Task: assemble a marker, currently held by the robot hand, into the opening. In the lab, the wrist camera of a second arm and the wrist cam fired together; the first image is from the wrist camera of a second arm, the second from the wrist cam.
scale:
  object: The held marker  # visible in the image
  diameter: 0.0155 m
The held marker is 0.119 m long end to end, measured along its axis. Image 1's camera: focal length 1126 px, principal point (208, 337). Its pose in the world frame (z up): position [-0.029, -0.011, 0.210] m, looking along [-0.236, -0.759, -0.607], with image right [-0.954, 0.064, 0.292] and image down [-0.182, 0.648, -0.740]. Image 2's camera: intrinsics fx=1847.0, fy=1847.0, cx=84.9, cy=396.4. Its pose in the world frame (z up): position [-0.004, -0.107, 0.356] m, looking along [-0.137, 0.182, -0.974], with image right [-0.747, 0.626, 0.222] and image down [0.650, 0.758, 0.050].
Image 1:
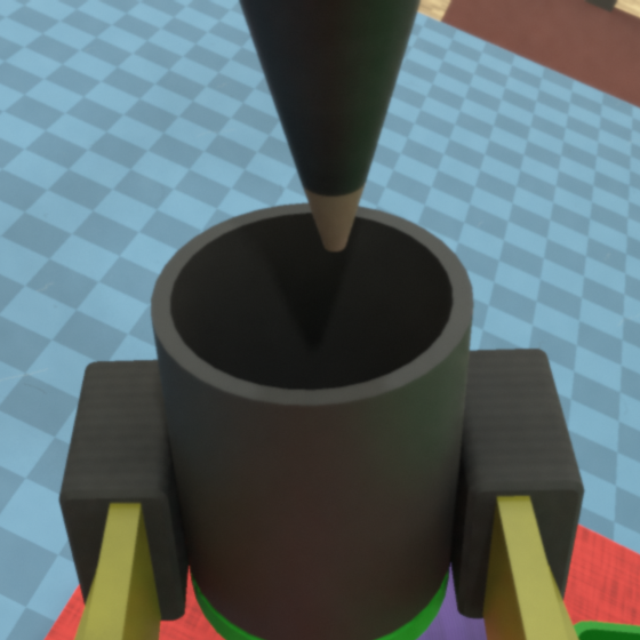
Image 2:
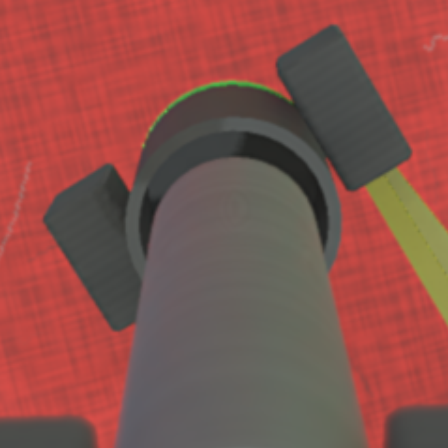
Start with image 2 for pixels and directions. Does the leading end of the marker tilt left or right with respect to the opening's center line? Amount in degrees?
0°

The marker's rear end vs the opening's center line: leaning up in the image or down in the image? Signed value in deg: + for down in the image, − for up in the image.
0

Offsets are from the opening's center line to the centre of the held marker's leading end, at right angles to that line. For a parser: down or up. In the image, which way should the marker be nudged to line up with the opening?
down
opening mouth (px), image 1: (309, 293)
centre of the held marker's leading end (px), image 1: (334, 245)
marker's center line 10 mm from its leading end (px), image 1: (332, 126)
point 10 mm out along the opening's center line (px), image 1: (306, 176)
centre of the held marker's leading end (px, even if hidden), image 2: (232, 192)
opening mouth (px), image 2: (233, 225)
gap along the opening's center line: 1.7 mm
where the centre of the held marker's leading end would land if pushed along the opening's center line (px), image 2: (232, 189)
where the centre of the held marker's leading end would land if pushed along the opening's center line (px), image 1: (335, 263)
